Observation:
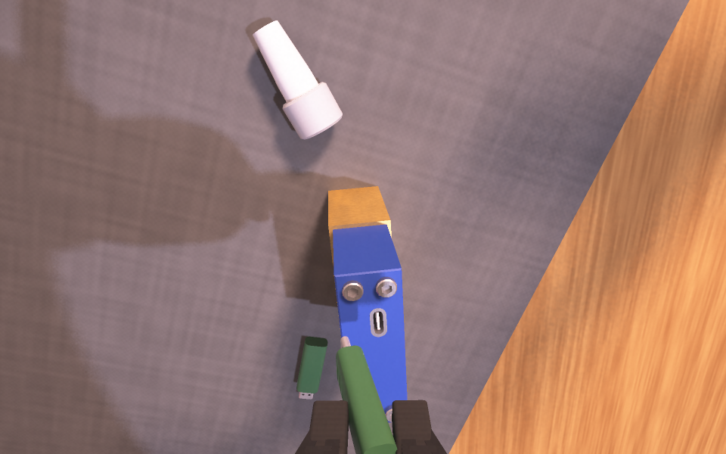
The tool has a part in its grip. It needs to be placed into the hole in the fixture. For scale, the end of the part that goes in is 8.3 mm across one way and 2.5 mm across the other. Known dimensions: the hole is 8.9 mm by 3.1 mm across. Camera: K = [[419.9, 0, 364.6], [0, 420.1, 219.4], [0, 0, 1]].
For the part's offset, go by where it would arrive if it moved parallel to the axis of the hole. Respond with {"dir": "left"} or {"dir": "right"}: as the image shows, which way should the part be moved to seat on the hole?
{"dir": "right"}

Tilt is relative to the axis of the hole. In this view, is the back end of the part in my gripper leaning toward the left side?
No
